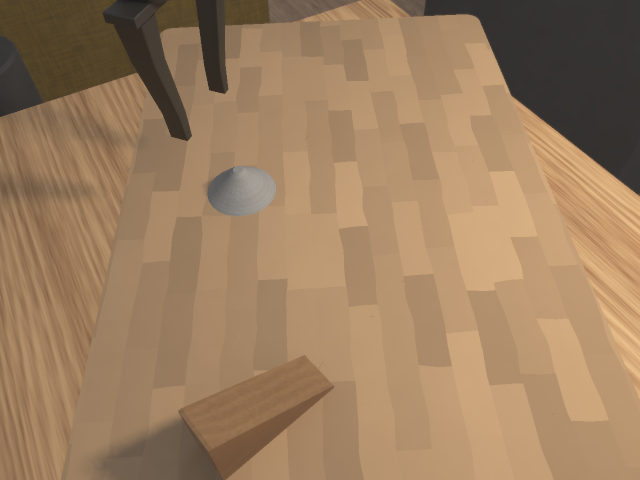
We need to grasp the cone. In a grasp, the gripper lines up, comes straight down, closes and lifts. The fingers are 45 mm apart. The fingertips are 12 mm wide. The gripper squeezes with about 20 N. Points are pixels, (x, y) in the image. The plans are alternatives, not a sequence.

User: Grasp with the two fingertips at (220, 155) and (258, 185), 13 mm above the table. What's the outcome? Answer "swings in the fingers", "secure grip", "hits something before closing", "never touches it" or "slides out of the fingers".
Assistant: slides out of the fingers

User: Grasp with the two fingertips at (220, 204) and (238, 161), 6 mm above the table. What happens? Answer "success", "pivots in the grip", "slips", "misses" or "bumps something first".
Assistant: slips
